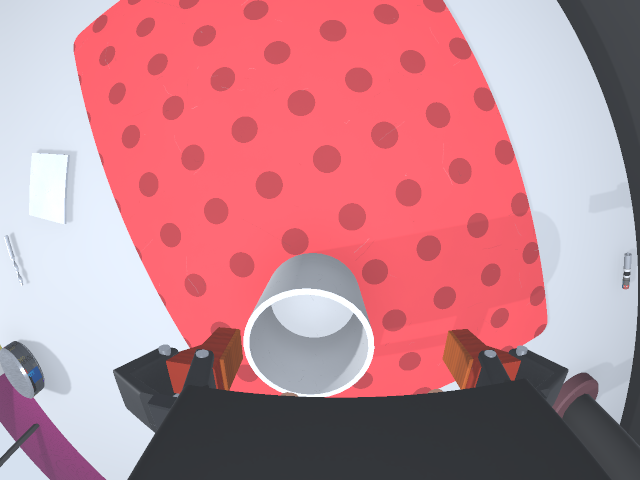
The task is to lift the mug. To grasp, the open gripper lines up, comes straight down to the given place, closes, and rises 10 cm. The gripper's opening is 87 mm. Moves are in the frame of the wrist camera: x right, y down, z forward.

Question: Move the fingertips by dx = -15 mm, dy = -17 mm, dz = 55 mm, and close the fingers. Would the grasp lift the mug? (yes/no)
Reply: no

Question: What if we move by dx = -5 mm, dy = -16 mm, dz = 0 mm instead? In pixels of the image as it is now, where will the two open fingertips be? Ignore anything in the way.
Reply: (227, 306) and (436, 309)

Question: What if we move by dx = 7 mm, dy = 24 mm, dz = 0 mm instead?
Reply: (262, 394) and (453, 390)

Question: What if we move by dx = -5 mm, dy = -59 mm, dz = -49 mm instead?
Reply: (172, 180) and (505, 188)

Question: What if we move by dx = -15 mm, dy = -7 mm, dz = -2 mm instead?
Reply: (206, 328) and (416, 334)
